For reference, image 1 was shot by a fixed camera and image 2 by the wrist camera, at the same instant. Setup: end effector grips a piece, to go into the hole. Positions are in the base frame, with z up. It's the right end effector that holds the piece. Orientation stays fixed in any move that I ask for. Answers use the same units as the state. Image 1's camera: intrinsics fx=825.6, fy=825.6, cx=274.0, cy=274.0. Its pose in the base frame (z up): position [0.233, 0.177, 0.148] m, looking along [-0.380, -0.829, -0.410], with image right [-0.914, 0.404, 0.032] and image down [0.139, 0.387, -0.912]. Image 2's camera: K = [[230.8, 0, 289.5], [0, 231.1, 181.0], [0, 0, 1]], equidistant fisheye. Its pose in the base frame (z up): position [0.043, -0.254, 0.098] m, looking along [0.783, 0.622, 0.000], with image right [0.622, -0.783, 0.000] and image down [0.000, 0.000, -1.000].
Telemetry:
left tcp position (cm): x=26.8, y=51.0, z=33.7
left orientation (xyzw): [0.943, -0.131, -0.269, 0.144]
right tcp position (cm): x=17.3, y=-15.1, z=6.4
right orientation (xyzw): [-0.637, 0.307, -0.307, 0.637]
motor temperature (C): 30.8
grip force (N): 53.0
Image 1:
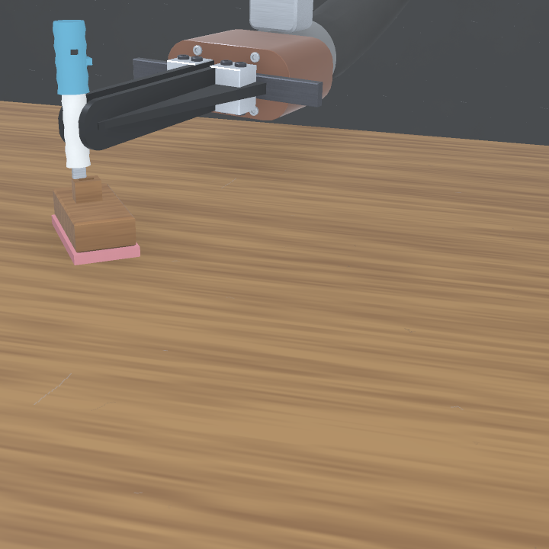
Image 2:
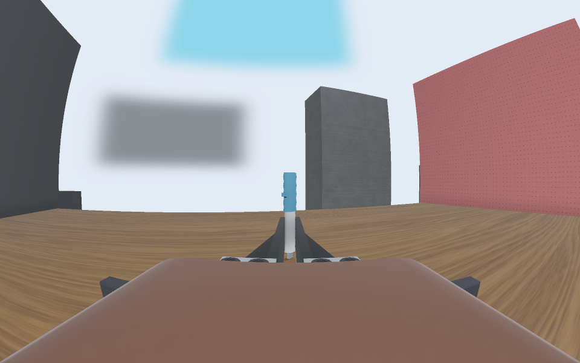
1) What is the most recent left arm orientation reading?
[0.943, -0.131, -0.269, 0.144]
